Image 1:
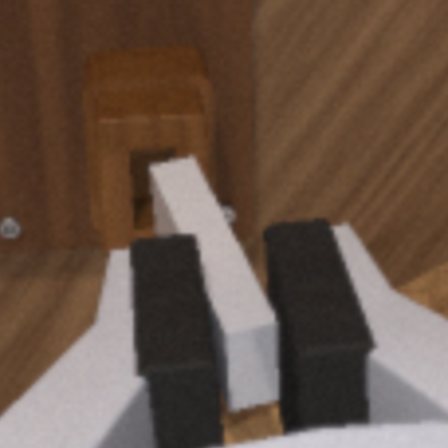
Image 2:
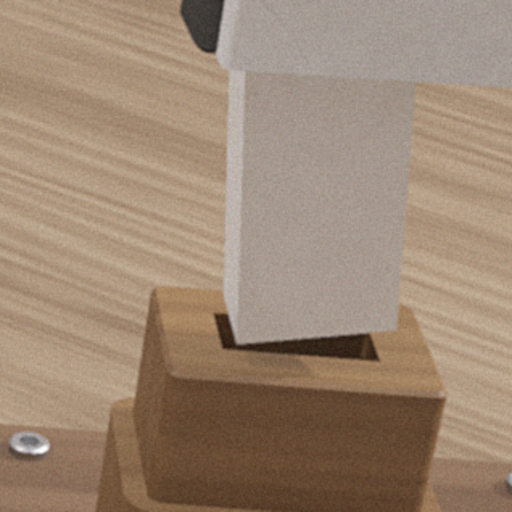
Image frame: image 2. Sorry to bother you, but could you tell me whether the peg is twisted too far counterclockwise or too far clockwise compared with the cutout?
Counterclockwise
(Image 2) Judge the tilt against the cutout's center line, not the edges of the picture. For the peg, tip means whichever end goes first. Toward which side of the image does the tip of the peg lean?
Right
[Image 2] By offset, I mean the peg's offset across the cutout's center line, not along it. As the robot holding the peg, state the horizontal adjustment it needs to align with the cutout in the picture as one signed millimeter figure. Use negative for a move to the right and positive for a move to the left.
+0.7 mm
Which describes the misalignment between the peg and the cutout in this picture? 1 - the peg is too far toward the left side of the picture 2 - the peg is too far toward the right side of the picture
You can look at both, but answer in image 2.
2
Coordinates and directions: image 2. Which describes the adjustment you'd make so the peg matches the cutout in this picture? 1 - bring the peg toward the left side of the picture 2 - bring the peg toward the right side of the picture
1
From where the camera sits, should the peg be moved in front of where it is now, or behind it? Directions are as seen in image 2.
behind
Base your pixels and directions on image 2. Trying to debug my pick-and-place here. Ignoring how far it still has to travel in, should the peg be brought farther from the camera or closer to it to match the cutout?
Farther
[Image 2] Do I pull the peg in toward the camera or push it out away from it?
Push it out away from the camera, 2.9 mm.
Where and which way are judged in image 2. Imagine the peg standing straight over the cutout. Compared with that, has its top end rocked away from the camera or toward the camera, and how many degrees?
Toward the camera, 13 degrees.
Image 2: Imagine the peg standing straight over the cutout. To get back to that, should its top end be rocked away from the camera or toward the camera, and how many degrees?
Away from the camera, 13 degrees.
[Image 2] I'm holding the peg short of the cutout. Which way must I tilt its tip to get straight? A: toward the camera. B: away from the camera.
A
